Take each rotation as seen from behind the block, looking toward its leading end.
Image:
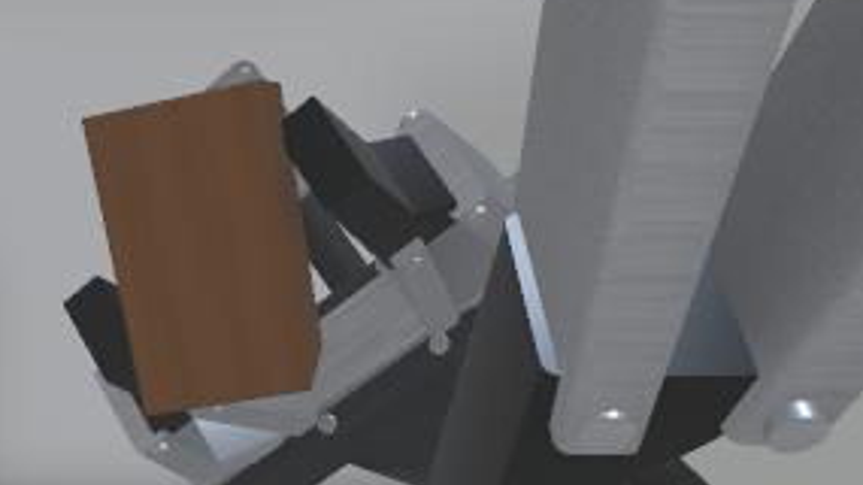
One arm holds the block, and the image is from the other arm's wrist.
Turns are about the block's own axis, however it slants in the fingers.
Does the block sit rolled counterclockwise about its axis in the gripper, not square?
yes
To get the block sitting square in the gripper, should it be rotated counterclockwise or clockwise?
clockwise
